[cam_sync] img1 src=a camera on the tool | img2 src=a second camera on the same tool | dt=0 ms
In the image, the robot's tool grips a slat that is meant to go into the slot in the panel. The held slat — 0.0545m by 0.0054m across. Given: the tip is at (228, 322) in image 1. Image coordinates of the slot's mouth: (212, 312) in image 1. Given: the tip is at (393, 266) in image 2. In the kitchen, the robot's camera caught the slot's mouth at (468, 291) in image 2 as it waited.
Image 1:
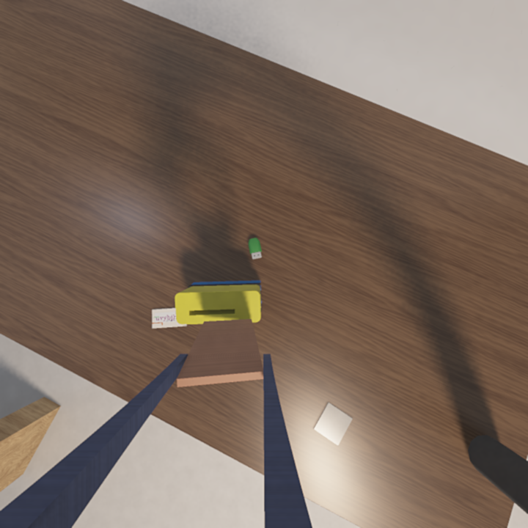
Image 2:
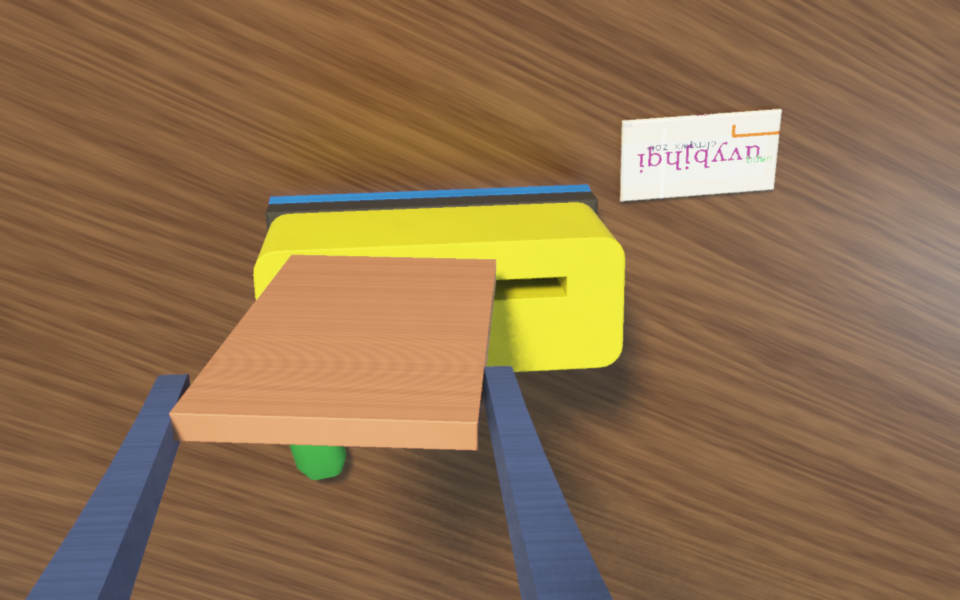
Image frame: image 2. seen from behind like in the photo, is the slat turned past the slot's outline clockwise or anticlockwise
clockwise
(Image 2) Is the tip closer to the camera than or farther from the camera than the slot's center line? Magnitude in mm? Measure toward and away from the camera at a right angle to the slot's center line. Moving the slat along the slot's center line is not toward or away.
Closer, 12.4 mm
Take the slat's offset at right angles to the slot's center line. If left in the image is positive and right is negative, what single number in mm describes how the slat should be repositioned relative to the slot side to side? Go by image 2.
-18.9 mm
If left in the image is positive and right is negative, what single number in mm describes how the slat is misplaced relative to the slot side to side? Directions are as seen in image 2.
+18.9 mm
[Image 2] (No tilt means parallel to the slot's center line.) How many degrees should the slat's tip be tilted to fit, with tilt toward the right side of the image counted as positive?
-8°
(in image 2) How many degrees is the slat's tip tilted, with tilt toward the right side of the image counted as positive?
8°
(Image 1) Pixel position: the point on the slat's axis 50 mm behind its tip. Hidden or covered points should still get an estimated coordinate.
(225, 342)
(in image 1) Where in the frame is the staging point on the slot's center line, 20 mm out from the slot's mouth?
(207, 318)
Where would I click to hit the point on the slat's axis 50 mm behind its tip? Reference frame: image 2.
(365, 332)
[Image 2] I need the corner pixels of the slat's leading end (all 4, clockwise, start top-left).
(291, 254), (496, 258), (496, 278), (292, 273)
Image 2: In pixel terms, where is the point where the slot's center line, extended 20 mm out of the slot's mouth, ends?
(474, 316)
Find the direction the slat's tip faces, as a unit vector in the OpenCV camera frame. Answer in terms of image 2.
[0.05, -0.32, 0.95]
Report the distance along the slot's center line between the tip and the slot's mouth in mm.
6.6 mm
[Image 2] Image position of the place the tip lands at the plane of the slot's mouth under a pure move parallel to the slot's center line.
(393, 259)
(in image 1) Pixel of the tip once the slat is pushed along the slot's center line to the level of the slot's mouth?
(229, 320)
